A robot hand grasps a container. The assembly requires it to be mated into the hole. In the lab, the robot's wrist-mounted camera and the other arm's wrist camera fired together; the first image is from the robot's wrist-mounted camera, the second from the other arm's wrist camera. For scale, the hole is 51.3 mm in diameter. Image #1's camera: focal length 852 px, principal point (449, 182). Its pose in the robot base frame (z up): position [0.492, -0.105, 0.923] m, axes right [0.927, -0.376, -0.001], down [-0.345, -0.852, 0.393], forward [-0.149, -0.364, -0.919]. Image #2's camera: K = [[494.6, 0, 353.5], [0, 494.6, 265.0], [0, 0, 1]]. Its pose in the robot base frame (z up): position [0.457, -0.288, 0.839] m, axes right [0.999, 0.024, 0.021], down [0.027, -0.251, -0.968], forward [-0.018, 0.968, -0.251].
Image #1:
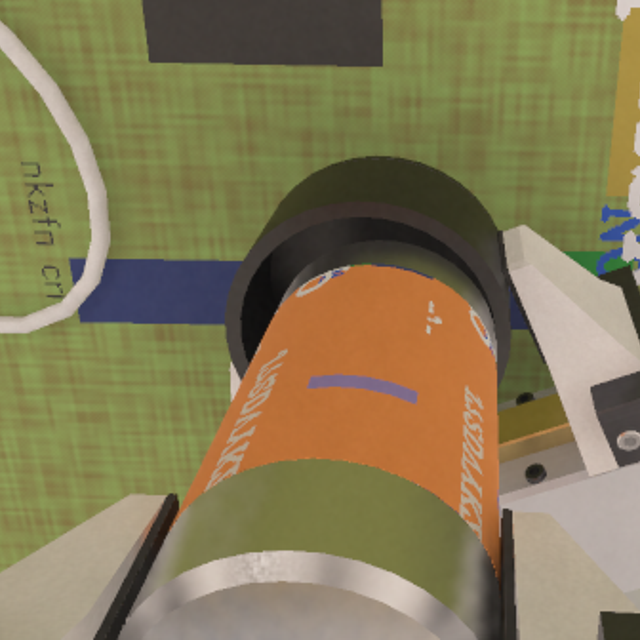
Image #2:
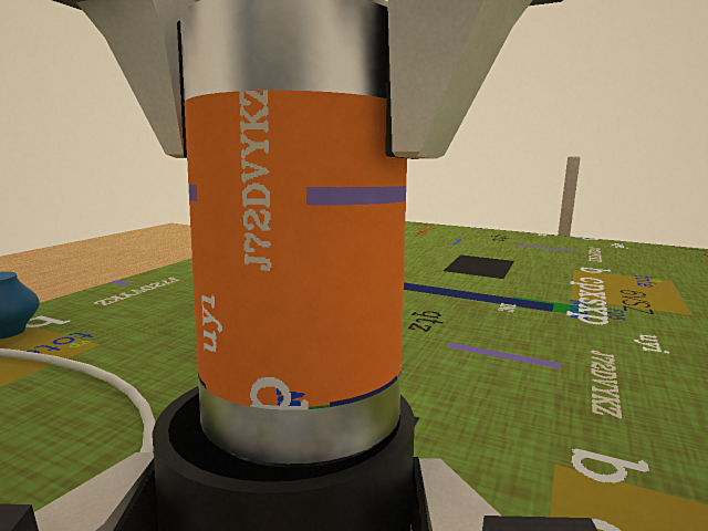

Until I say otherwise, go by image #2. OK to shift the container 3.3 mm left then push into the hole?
Yes. It's already straight, so go ahead.
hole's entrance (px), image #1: (367, 335)
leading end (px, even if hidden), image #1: (386, 336)
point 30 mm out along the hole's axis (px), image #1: (343, 426)
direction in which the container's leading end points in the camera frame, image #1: [0.04, -0.33, 0.94]
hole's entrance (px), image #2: (287, 413)
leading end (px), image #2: (302, 416)
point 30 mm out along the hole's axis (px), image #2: (285, 285)
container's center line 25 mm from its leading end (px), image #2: (301, 308)
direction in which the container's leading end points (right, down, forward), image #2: [-0.01, 0.98, 0.18]
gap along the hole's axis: 0.2 mm
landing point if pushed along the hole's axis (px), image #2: (302, 416)
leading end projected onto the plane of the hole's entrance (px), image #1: (386, 336)
